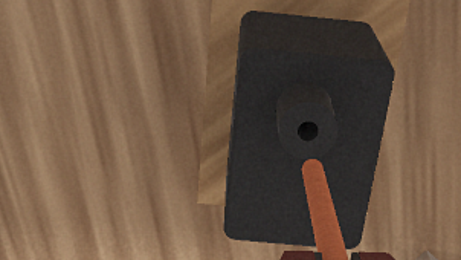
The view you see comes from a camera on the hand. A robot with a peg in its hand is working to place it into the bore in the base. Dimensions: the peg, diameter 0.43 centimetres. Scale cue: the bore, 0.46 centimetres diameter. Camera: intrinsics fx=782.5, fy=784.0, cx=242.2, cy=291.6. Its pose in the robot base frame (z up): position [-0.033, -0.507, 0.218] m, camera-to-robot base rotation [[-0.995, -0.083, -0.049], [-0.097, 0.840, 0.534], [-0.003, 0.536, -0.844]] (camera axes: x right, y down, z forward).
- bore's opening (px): (308,131)
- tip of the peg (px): (312,169)
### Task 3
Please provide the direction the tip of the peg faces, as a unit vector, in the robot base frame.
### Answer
[-0.02, 0.12, -0.99]
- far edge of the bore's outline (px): (309,140)
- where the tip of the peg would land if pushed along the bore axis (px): (307,140)
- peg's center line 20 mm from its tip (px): (319,201)
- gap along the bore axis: 15 mm
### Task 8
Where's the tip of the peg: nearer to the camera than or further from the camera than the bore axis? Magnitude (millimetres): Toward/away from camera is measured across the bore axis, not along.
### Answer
2 mm further
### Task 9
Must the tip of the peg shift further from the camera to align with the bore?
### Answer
no
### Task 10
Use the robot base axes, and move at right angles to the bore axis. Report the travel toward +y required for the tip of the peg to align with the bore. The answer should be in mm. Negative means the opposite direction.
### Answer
-2
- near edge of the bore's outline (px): (306,121)
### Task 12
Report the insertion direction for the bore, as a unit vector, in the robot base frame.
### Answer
[0.00, 0.00, -1.00]
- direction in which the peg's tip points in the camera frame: [0.01, -0.43, 0.90]
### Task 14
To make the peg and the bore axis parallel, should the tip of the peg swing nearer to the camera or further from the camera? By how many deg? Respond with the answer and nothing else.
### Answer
7 degrees nearer
